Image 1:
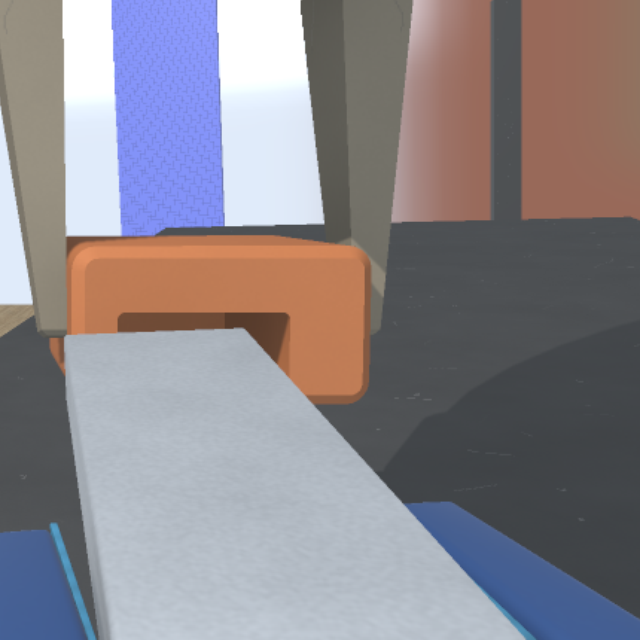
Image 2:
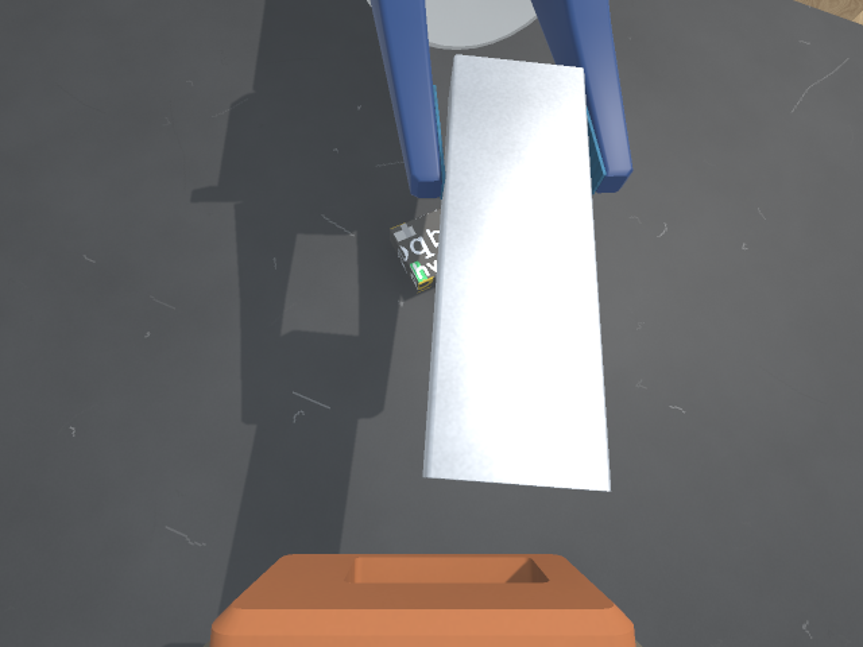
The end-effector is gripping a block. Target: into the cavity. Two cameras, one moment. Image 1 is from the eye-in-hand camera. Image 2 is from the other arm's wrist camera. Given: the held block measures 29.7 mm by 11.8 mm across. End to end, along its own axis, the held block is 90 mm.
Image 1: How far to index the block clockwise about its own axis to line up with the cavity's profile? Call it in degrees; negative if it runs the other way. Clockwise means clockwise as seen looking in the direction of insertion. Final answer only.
3

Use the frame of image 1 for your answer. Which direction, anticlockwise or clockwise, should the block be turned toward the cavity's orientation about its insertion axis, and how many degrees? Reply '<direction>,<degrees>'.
clockwise,3

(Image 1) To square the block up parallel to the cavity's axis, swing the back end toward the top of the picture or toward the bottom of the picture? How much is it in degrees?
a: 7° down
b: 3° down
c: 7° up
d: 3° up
c

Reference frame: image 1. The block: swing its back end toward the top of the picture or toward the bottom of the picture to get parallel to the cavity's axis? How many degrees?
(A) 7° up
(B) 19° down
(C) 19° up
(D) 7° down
A

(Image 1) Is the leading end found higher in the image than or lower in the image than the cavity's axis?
lower
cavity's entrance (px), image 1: [203, 348]
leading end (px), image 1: [155, 366]
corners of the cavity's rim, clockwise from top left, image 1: [117, 312], [290, 312], [289, 384], [117, 384]
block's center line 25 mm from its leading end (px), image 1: [180, 419]
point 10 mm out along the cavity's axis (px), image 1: [219, 358]
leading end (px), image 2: [511, 484]
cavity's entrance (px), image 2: [444, 568]
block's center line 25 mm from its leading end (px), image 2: [511, 343]
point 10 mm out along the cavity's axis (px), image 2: [444, 503]
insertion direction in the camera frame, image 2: [0.00, 0.97, -0.22]
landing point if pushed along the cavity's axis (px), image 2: [514, 567]
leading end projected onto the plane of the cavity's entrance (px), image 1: [139, 352]

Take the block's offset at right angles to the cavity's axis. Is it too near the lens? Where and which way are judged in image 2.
No

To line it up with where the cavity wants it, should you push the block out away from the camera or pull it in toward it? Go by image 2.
Pull in

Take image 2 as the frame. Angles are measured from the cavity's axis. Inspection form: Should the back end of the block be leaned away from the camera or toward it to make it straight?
The back end should be leaned 7° toward the camera.

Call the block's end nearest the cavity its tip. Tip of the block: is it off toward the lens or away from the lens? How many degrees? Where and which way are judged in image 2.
Toward the lens, 7°
